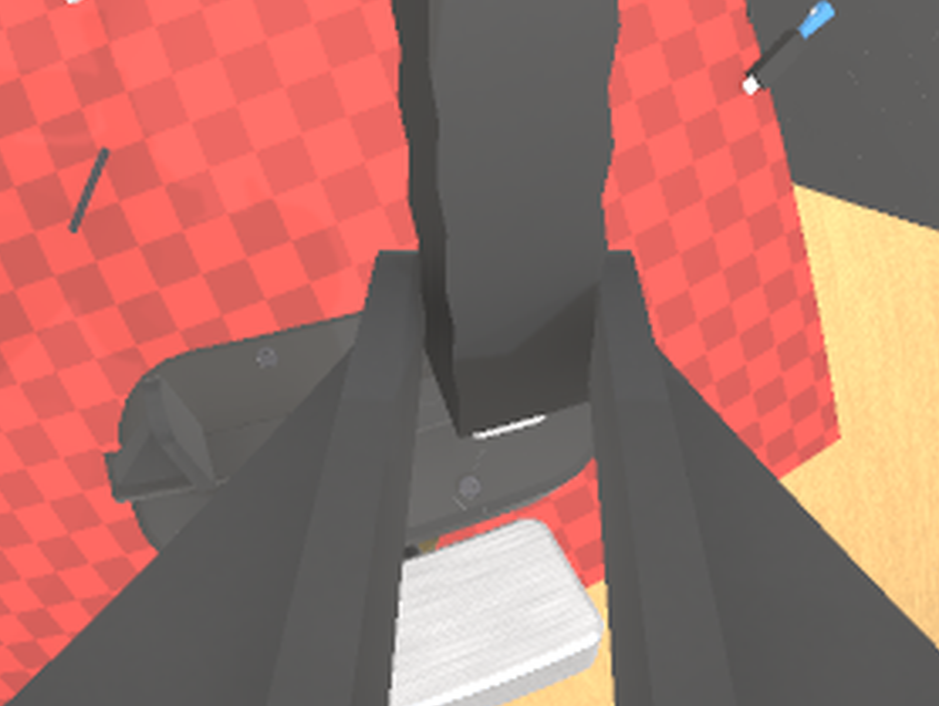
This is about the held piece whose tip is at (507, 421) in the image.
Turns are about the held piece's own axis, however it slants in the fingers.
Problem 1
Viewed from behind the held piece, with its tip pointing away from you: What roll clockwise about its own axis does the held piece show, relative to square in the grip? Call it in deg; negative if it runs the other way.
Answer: -19
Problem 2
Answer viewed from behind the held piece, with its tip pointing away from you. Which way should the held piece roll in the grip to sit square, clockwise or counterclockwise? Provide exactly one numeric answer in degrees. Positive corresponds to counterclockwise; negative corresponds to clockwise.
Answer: -19
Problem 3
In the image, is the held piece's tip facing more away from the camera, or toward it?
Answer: Away
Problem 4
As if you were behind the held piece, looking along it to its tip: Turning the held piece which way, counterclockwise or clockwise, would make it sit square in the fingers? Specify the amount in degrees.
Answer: 19 degrees clockwise
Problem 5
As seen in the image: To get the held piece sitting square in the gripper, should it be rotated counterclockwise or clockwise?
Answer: Clockwise
